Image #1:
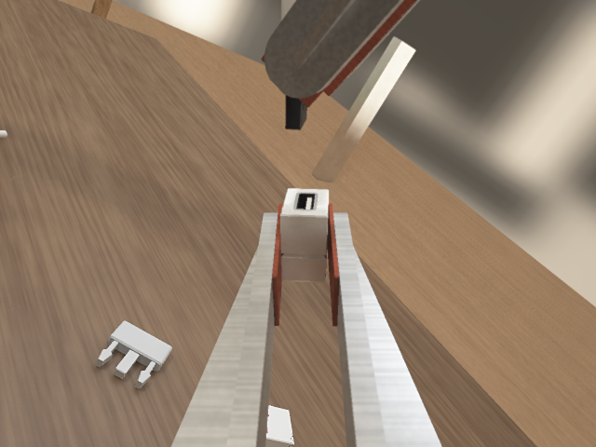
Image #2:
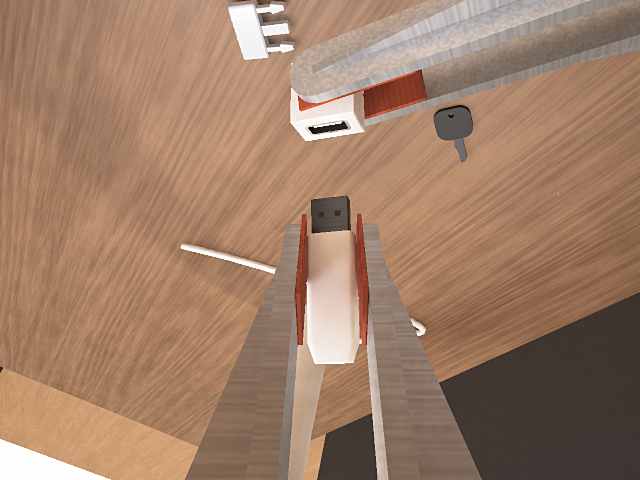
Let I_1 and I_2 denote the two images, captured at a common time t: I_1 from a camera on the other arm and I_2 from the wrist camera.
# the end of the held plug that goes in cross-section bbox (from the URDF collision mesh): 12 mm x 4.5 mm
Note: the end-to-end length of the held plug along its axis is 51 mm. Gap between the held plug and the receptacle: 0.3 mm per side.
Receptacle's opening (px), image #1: (305, 201)
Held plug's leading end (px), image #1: (296, 124)
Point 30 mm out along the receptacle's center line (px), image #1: (306, 104)
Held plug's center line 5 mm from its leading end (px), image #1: (296, 107)
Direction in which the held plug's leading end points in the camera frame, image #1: [-0.02, 0.89, 0.46]
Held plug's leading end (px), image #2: (330, 199)
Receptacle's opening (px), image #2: (328, 127)
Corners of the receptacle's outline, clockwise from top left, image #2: (307, 127), (344, 121), (348, 128), (312, 134)
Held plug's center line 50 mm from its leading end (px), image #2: (333, 358)
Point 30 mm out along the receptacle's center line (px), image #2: (328, 214)
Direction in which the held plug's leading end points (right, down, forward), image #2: [-0.01, -0.96, 0.30]
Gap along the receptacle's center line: 24 mm
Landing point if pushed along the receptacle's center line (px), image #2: (330, 132)
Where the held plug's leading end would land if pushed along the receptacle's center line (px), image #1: (296, 200)

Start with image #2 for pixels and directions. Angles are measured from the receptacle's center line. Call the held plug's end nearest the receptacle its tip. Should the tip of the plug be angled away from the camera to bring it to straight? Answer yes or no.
no

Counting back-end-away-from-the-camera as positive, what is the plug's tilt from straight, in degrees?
-2 degrees

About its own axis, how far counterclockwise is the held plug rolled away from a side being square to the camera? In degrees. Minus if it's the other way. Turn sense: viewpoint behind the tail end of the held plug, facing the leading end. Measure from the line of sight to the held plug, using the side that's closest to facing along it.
13

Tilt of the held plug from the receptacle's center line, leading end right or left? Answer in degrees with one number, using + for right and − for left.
-1

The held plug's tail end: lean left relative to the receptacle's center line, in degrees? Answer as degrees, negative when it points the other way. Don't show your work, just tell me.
-1

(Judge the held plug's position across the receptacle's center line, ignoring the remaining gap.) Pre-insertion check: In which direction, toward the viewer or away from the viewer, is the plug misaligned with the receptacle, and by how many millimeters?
Away from the viewer, 3 mm

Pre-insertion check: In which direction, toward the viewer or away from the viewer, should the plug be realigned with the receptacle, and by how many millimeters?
Toward the viewer, 3 mm

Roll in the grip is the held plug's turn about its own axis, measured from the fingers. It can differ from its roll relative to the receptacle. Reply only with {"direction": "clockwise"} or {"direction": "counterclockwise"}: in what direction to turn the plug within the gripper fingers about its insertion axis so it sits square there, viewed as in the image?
{"direction": "clockwise"}

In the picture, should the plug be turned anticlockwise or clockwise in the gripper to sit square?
clockwise

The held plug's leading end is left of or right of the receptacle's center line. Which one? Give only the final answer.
Right

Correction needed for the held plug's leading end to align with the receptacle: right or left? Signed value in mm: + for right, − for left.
-1
